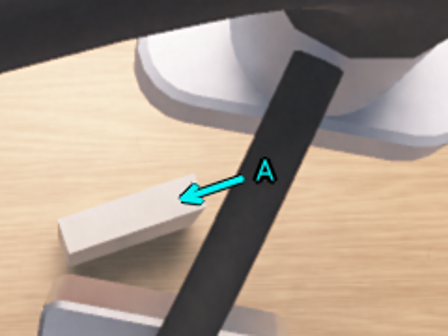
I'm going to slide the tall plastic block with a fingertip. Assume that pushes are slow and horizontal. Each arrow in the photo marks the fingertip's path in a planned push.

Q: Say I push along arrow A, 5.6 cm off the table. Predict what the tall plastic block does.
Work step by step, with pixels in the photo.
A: The push goes from [241, 179] to [183, 198].
In the photo, it goes mostly left.
The center of mass is at [128, 222]. Projected to the push's height, it's at [130, 216].
The push's line passes through the center of mass.
Pushing left, through the center of mass, slides it with almost no turn.
Answer: It slides along with almost no turn.
